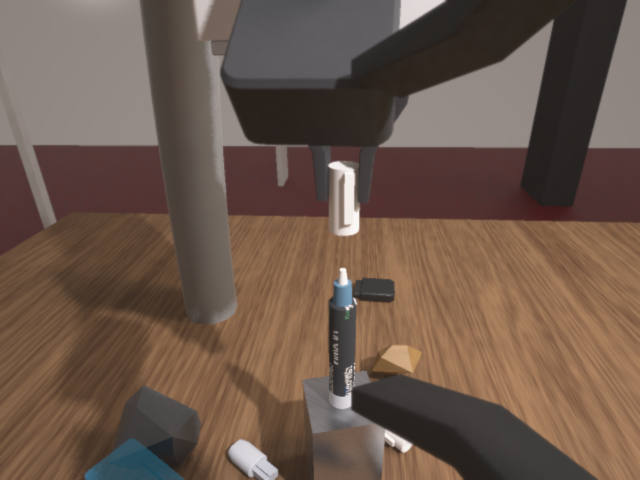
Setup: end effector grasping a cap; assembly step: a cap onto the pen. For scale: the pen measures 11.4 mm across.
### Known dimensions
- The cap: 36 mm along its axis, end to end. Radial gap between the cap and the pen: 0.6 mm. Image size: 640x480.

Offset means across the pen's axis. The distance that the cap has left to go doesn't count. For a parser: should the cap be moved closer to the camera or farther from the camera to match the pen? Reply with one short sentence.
It should be moved closer to the camera.
